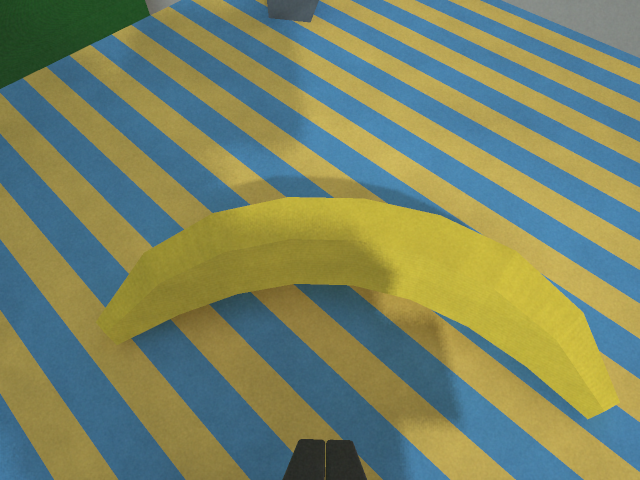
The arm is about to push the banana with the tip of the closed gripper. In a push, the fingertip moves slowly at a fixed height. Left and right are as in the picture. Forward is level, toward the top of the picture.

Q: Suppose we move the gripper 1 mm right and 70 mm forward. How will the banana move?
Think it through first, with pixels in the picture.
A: The push goes from (325, 458) to (325, 216).
In the picture, it goes mostly up.
The center of mass is at (354, 269).
The push's line passes left of the center of mass.
Pushing up, left of the center of mass, turns it clockwise.
Answer: It slides, and turns clockwise by about 20° (seen from above).

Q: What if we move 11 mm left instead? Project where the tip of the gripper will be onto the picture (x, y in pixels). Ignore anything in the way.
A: (278, 458)

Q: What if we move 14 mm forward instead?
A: (325, 398)
